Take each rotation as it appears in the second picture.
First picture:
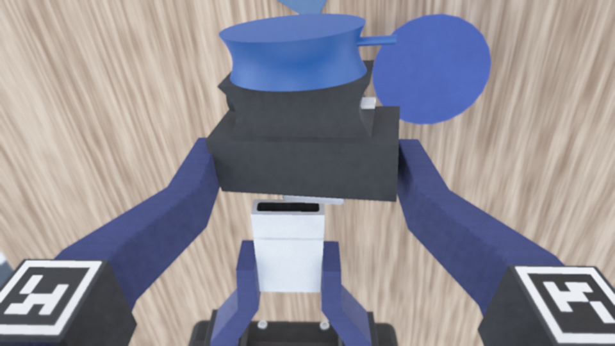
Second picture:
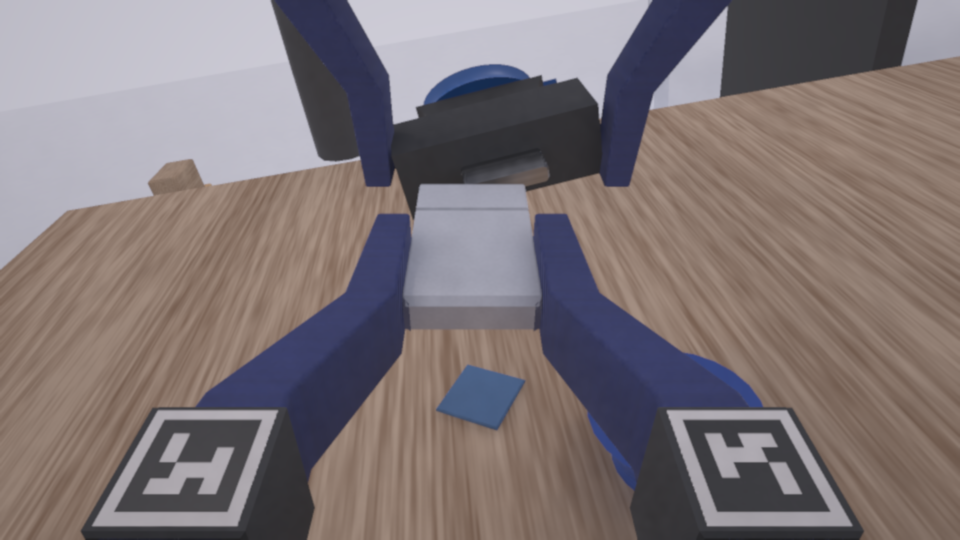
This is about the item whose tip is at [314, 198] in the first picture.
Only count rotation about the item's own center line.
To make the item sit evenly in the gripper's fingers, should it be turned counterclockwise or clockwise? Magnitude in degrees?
12 degrees clockwise
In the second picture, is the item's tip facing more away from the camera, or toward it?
toward
